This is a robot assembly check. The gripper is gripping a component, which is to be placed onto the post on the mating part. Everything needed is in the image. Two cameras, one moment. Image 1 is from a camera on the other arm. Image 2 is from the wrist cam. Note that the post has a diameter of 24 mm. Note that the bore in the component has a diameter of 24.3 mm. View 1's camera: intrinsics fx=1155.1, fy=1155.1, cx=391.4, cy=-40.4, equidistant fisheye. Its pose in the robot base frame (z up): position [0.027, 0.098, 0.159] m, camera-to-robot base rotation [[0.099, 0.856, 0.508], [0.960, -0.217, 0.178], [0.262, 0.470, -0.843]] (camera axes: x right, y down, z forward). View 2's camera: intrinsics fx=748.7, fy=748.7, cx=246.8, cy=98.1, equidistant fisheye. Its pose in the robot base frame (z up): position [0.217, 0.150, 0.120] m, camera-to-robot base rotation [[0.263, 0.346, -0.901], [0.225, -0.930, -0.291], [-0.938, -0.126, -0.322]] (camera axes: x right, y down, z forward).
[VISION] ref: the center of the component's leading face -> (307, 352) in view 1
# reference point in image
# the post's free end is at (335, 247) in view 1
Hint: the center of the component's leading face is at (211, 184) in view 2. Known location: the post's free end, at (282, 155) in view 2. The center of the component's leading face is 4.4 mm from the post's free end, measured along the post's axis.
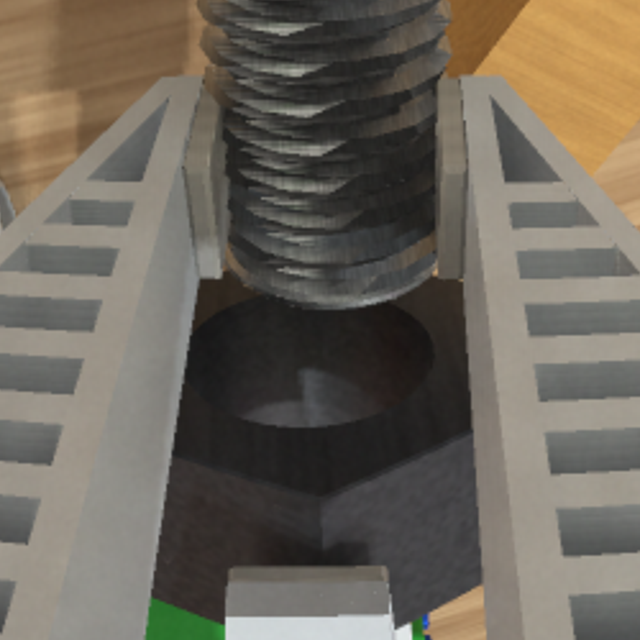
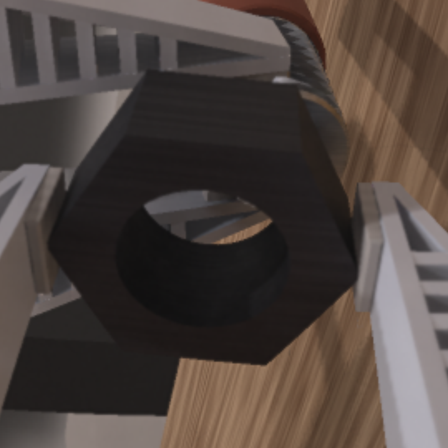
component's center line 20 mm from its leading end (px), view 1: (317, 506)
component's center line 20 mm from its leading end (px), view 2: (202, 262)
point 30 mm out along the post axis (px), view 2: (307, 270)
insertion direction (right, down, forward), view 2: [-0.07, -0.44, 0.90]
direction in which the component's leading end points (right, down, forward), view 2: [0.02, -0.44, 0.90]
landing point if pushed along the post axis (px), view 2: (210, 169)
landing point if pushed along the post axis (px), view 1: (305, 316)

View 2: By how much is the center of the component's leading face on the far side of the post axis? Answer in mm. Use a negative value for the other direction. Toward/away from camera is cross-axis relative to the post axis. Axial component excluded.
1.0

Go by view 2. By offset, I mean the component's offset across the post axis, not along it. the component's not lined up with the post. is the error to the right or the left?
to the left

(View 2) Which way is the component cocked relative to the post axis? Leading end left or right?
right

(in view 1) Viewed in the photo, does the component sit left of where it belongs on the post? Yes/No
Yes

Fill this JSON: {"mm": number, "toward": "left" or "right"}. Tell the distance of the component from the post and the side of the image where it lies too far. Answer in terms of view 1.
{"mm": 3.3, "toward": "left"}
